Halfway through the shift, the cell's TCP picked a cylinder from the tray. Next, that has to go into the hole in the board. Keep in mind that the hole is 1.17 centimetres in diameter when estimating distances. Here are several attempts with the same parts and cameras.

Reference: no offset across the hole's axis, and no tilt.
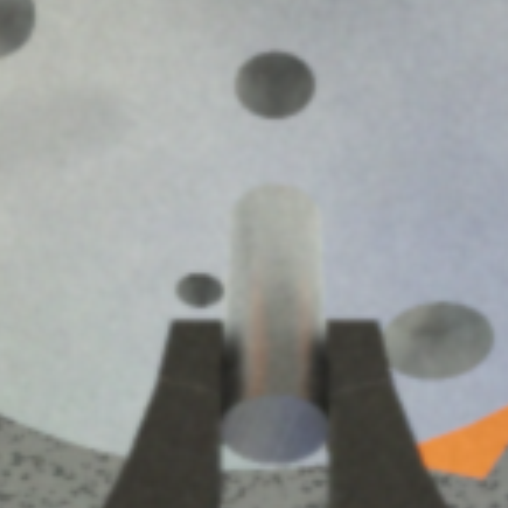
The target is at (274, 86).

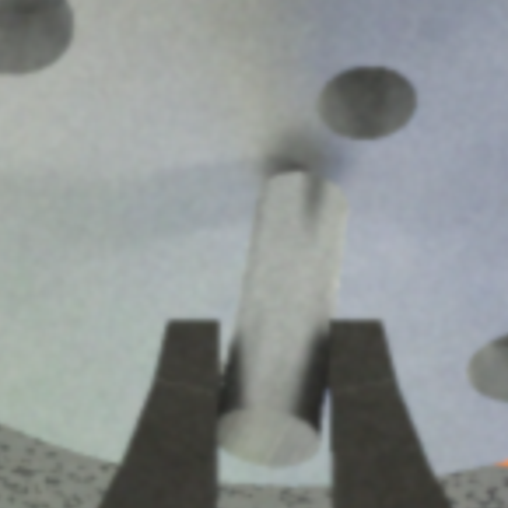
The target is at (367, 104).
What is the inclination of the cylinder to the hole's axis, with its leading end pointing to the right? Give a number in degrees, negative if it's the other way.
7.3
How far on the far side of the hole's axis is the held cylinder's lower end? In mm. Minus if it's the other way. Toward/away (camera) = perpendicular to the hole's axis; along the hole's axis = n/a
12.8
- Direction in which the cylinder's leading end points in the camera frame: [0.13, -0.76, 0.63]

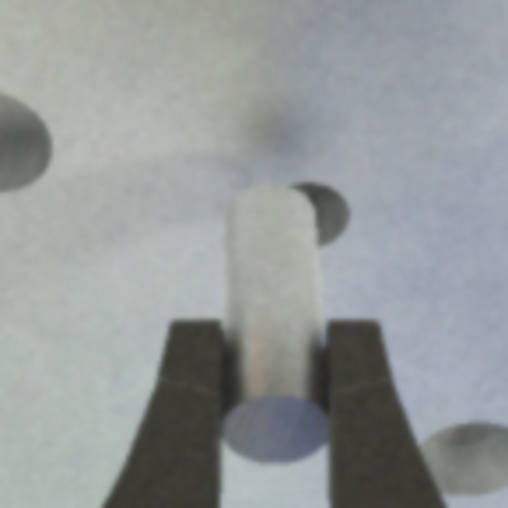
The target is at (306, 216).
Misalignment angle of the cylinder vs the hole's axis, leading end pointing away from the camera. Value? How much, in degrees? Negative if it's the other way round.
-0.1
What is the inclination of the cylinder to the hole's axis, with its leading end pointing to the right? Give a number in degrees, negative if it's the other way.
-0.9
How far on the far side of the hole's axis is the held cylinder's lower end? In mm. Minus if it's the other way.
-7.0
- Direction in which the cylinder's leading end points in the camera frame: [-0.02, -0.69, 0.73]

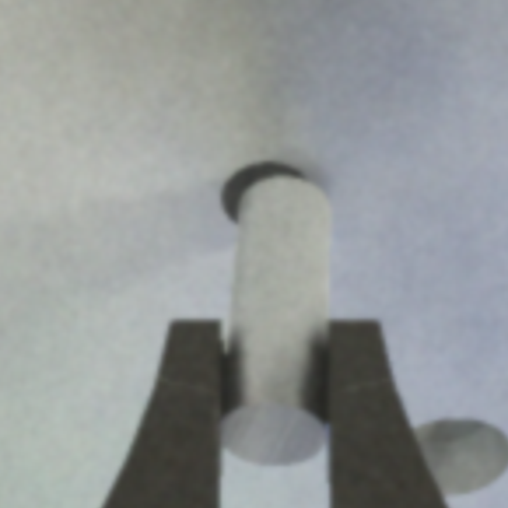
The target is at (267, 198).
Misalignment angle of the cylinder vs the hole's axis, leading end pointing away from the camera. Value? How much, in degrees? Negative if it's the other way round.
-3.8
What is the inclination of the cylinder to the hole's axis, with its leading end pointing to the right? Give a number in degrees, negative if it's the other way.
4.0
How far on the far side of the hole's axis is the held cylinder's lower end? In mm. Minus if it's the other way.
0.7
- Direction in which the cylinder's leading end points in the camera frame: [0.05, -0.73, 0.68]

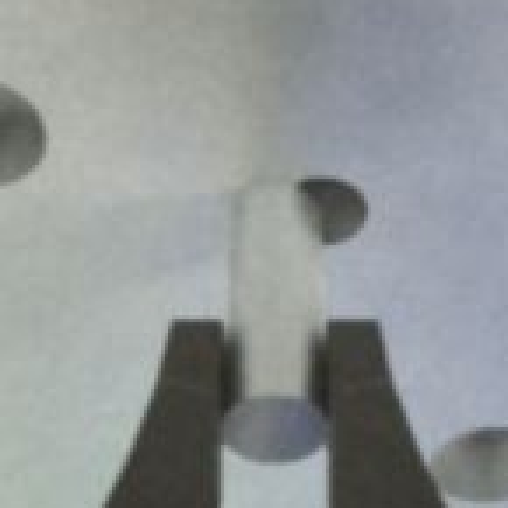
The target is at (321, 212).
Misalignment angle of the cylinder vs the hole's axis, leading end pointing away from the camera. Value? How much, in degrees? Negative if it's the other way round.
1.6
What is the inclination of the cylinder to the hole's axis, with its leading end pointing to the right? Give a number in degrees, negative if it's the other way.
0.0
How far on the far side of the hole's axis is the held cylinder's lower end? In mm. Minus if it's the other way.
0.7
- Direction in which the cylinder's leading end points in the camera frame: [0.00, -0.69, 0.73]

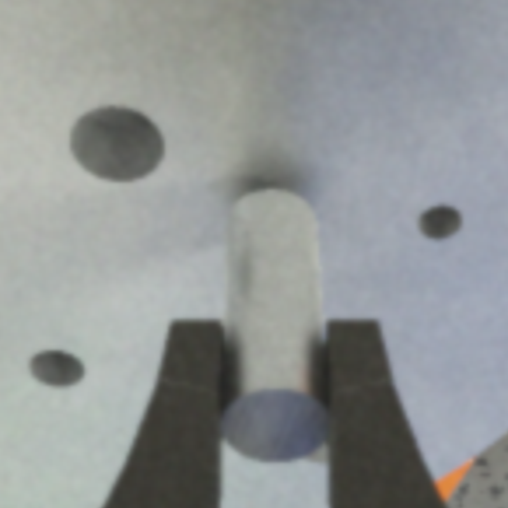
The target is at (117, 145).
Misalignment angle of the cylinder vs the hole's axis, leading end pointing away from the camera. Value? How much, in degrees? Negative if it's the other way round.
3.1
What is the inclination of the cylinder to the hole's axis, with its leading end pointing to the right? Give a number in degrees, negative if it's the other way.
-0.7
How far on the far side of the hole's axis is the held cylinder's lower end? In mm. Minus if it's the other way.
7.8
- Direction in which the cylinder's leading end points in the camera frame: [-0.02, -0.65, 0.76]

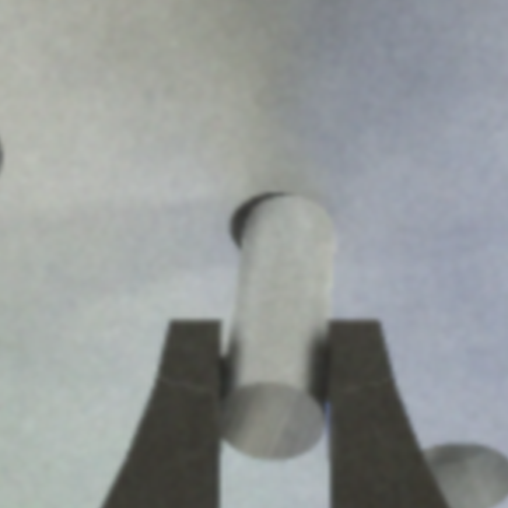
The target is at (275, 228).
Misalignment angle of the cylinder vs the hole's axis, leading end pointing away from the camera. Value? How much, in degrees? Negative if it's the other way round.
6.1
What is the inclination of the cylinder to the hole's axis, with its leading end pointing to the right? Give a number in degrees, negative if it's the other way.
3.9
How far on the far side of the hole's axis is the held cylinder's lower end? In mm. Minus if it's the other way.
0.1
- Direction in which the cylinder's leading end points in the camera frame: [0.07, -0.61, 0.79]

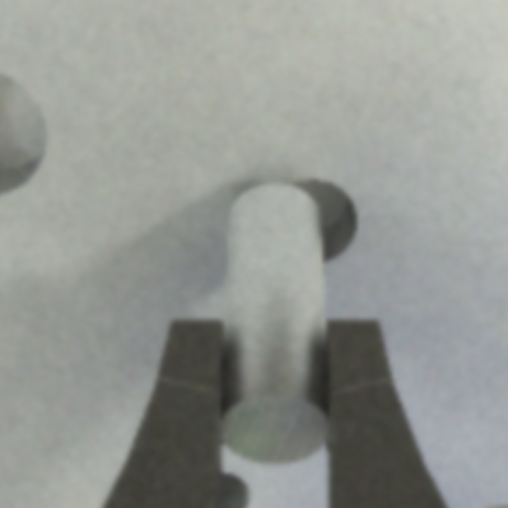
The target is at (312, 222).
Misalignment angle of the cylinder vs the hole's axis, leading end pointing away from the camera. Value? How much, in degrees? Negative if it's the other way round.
-19.8
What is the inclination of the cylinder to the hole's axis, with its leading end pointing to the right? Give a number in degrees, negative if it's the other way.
5.4
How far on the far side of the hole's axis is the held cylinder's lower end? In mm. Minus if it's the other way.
-2.0
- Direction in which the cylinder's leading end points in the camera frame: [0.00, -0.69, 0.73]
